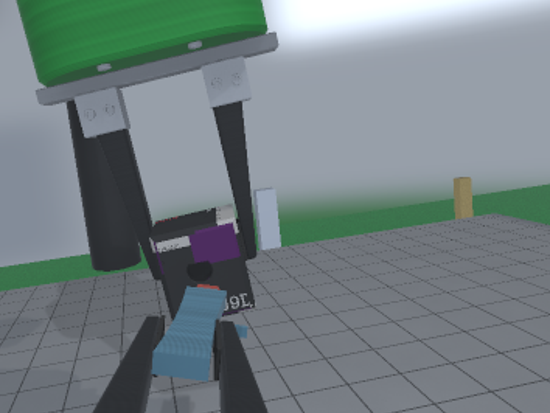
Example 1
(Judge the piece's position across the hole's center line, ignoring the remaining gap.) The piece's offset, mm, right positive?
3.2 mm
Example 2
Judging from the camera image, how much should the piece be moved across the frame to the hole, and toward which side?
3.2 mm toward the left
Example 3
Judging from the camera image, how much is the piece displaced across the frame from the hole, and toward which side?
3.2 mm toward the right
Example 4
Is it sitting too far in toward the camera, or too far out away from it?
Too far out away from it
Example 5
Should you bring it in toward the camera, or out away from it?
In toward the camera
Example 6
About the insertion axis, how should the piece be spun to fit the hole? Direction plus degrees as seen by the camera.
CCW 18°
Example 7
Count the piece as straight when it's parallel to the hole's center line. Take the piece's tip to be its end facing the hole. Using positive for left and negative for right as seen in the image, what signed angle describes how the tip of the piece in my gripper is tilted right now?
-7°
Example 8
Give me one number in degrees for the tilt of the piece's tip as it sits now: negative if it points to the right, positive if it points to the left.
-7°
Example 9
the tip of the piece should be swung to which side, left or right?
left
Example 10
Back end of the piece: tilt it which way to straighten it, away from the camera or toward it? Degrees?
Away from the camera, 4°
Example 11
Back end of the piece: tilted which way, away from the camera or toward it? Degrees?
Toward the camera, 4°
